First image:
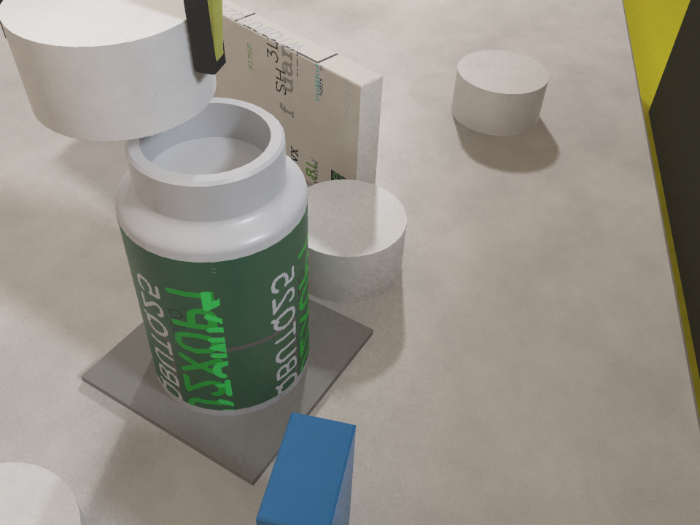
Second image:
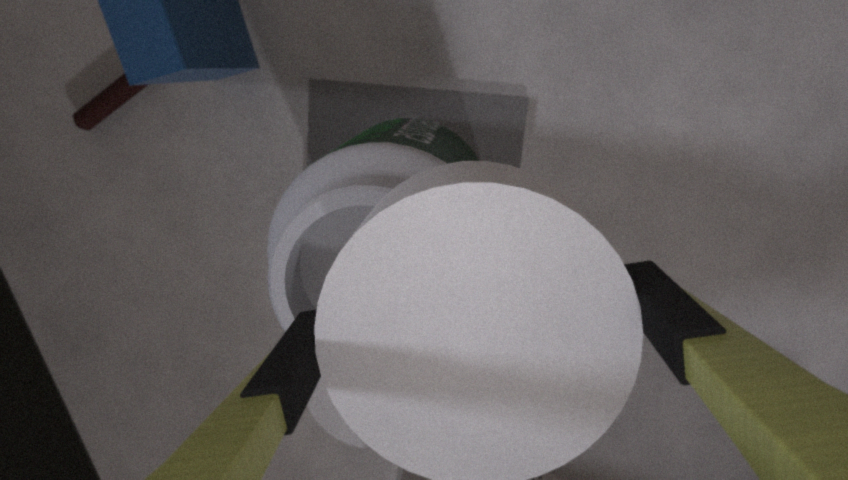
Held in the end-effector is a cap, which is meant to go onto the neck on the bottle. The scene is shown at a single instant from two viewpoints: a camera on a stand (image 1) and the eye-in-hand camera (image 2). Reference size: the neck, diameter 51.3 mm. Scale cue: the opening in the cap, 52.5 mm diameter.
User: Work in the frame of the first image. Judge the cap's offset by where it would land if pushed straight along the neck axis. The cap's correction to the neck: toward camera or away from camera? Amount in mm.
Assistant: Toward camera, 14 mm.
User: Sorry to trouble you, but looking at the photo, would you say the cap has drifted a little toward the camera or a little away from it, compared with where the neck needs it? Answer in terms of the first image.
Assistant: away
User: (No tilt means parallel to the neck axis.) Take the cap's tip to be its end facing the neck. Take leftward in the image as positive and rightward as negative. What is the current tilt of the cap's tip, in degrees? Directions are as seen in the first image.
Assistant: -2°
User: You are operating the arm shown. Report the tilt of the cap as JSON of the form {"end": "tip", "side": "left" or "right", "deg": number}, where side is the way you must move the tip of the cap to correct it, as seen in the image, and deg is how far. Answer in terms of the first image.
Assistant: {"end": "tip", "side": "left", "deg": 2}
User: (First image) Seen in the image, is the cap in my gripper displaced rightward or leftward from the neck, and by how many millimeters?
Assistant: Leftward, 22 mm
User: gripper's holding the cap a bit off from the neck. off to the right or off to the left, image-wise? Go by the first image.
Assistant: to the left
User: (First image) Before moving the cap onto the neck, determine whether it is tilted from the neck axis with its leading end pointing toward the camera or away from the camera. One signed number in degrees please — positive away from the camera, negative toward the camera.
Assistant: 1
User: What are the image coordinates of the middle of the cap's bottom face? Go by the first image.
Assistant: (126, 90)
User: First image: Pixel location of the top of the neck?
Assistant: (205, 136)
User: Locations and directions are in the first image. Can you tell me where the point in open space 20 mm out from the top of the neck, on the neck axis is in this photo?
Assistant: (198, 80)
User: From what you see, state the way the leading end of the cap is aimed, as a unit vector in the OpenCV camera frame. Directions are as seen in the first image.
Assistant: [-0.01, 0.71, 0.70]
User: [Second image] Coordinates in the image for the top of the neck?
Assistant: (368, 288)
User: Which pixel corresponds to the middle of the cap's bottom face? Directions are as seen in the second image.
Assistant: (473, 288)
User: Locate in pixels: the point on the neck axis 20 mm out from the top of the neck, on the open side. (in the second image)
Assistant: (353, 321)
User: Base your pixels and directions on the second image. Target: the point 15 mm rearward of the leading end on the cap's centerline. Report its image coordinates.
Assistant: (474, 313)
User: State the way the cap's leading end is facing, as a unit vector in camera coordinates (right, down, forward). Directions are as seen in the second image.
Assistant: [0.07, -0.25, 0.97]
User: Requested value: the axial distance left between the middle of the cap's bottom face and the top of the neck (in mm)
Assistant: 12
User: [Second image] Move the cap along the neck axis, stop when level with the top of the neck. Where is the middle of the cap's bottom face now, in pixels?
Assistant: (473, 271)
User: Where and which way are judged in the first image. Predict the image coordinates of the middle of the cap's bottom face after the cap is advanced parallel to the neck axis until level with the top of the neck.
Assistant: (132, 121)
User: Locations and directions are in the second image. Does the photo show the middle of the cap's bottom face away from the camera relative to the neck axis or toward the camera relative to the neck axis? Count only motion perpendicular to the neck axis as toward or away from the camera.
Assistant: Toward
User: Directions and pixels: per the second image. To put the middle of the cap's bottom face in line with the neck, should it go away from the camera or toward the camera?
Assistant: Away
